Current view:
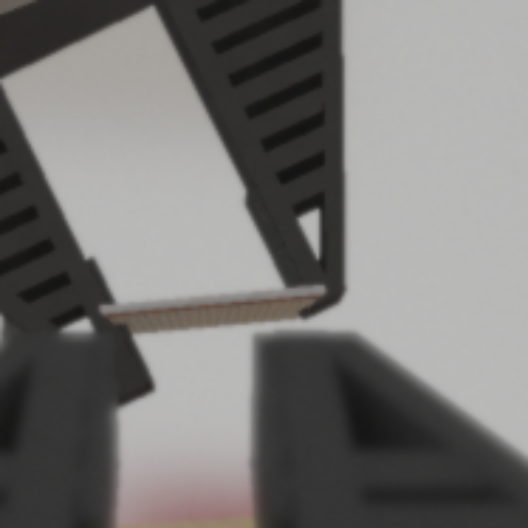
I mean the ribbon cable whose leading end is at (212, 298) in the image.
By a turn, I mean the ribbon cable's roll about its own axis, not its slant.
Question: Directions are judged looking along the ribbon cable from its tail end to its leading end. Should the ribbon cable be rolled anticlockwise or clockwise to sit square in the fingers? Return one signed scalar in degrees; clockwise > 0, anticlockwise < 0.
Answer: 20
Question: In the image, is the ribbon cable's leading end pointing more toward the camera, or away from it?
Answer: toward
